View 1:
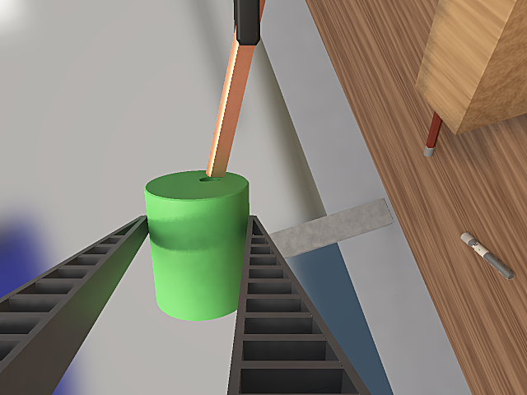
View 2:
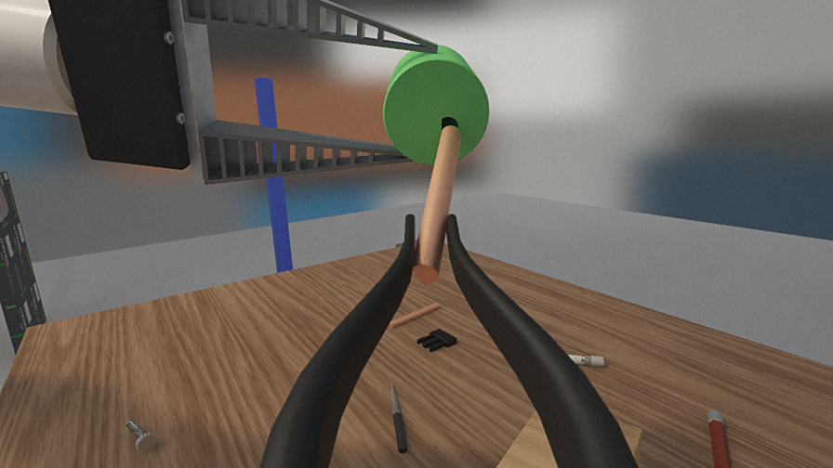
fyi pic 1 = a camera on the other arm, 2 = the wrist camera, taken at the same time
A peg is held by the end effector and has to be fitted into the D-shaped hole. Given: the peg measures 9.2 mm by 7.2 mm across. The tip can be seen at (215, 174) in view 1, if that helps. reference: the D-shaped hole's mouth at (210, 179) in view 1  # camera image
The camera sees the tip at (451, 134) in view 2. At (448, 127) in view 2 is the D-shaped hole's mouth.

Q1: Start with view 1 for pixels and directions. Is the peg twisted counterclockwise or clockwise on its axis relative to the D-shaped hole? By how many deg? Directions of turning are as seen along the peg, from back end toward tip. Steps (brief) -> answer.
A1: Across its tip, its midline runs from (206, 174) to (223, 174)
Matched to the D-shaped hole, that would run from (205, 173) to (224, 176)
So it's rolled about 25° counterclockwise
Answer: Counterclockwise, 25 deg

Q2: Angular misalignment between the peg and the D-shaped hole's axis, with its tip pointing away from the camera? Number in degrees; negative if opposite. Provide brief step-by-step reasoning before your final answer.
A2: If it were straight, the peg would be seen about 75° from end-on
It's seen about 66° from end-on
Its back end leans 75 - 66 = 9° towards the camera, so its tip points away from the camera
Answer: 9

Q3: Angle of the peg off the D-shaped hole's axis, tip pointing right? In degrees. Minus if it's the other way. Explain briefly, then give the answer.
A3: Tip at (215, 174)
50 mm back along its center line: (238, 68)
If it were straight, that would be at (210, 64)
The difference has a component of 27.2 px right
At about 2.34 px/mm, that's 27.2 / 2.34 = 11.6 mm
Its back end leans asin(11.6 / 50) = 13° that way, so its tip points left
Answer: -13
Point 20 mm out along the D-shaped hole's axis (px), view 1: (208, 137)
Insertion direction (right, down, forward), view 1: [0.00, 0.95, 0.32]
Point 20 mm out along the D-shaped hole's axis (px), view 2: (451, 141)
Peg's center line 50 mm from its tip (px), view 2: (437, 203)
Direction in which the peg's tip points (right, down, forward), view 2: [0.16, -0.67, 0.72]
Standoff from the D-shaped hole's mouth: 1.8 mm
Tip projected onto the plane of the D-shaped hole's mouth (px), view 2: (450, 133)
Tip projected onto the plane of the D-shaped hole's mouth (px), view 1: (215, 178)
